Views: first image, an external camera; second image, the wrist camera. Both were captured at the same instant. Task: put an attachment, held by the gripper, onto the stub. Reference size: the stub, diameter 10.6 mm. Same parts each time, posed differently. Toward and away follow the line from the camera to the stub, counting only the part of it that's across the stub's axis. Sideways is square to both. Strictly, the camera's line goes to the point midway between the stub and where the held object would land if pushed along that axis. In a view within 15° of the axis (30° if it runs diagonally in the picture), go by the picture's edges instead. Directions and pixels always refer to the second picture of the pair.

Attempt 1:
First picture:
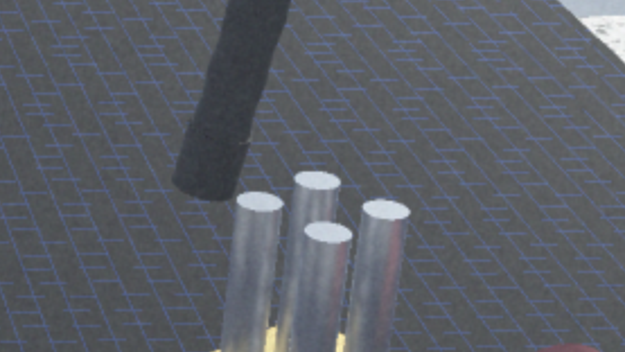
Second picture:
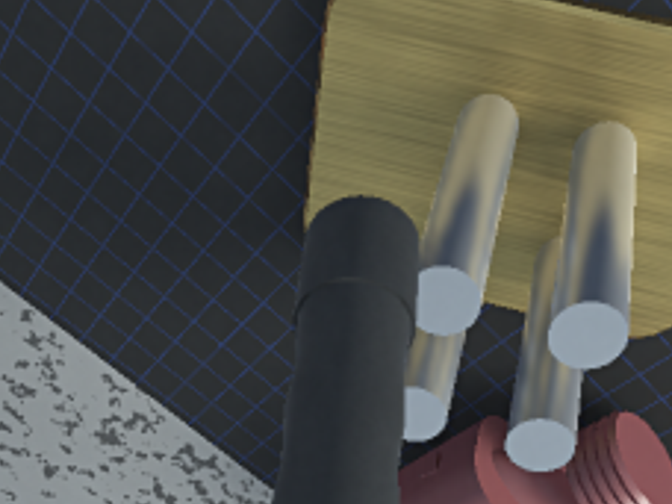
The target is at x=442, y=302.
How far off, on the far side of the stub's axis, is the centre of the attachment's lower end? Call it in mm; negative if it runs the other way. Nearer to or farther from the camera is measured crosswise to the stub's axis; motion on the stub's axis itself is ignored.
-6.6

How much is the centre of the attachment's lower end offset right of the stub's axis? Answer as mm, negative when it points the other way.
-12.4
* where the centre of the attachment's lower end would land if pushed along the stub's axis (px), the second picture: x=368, y=230

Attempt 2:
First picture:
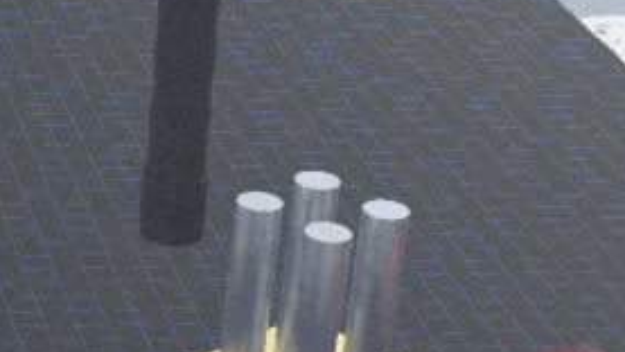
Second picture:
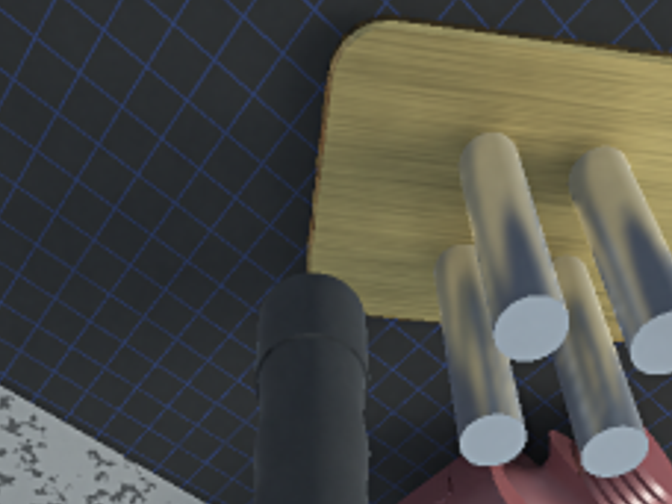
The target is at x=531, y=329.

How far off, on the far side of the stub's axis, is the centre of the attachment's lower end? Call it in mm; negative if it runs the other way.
-8.5

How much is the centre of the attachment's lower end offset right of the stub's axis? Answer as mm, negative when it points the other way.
-30.2
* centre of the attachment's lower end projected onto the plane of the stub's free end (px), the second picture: x=312, y=315

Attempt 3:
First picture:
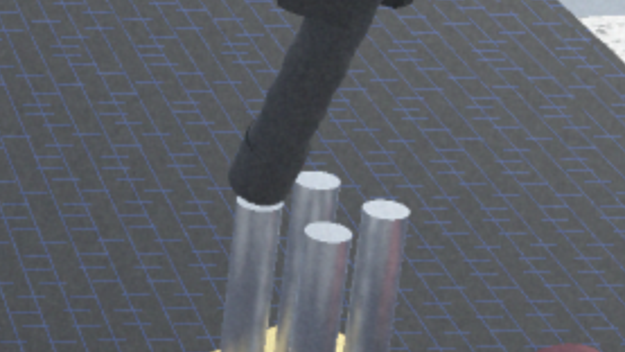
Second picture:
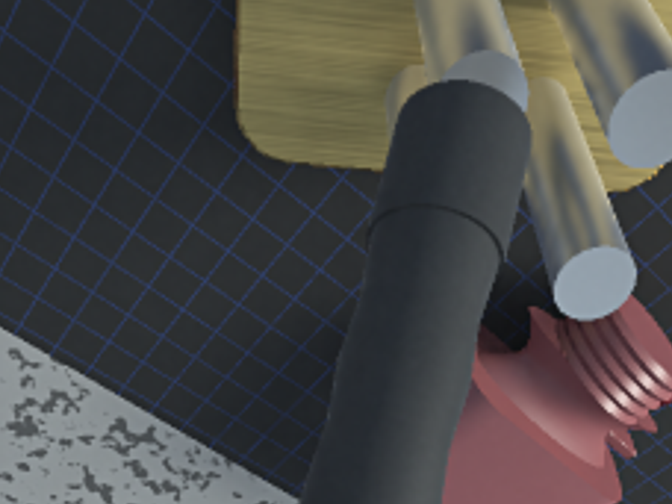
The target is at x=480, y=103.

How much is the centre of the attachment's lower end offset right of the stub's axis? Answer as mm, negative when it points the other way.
-2.5
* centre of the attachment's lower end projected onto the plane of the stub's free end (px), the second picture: x=458, y=110

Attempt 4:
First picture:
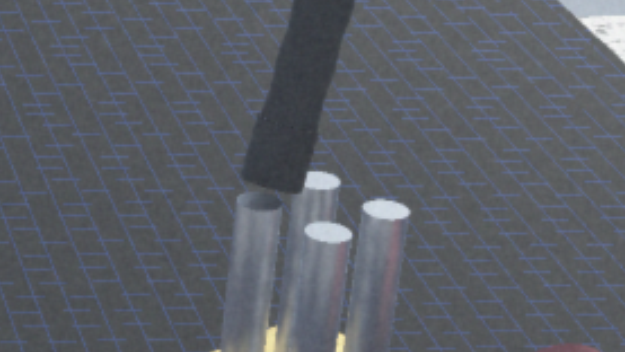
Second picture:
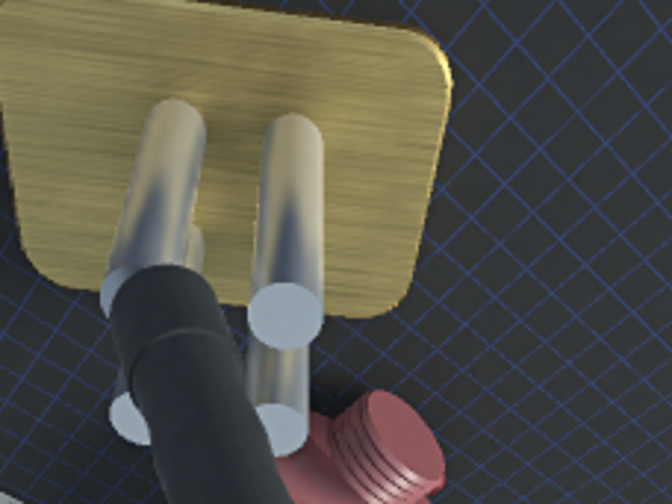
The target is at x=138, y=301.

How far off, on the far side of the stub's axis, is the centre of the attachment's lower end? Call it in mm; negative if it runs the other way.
-1.3

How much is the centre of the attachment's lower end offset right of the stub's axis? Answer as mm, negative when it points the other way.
3.7
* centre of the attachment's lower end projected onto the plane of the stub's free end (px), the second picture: x=167, y=301
